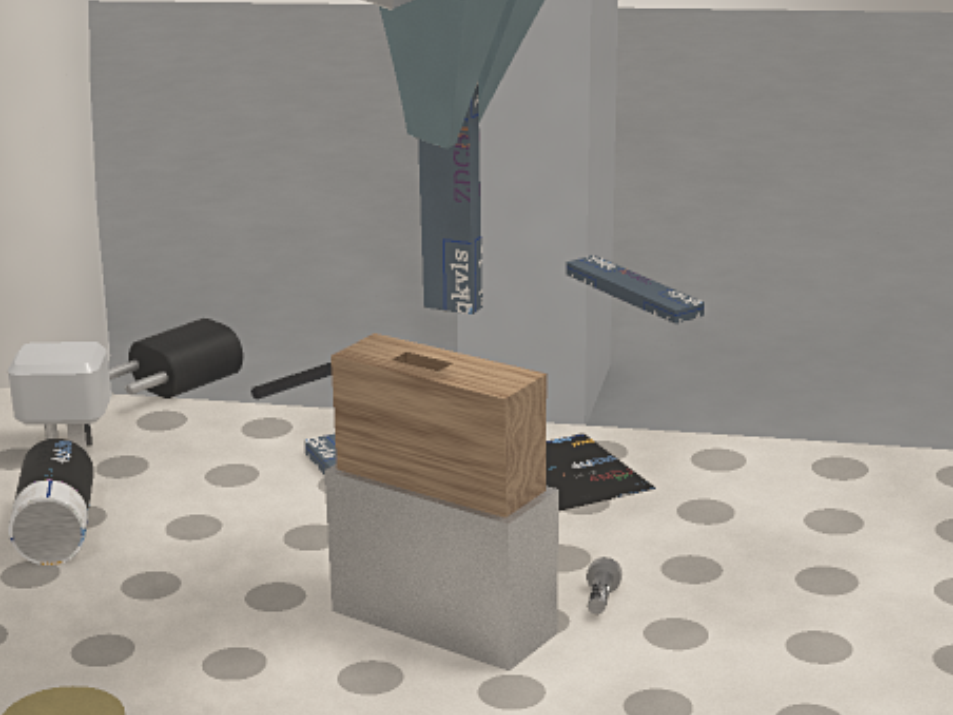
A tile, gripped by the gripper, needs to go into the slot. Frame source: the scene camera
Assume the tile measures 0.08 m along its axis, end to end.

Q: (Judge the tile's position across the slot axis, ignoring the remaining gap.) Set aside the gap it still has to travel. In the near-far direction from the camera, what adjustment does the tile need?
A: Move it farther from the camera.
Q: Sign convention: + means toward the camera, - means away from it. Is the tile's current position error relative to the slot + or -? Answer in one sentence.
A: The error is +.
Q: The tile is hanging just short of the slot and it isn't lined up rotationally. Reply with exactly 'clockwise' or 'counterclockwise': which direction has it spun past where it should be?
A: counterclockwise
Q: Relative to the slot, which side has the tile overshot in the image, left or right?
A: Right
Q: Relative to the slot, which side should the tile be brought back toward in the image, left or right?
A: Left
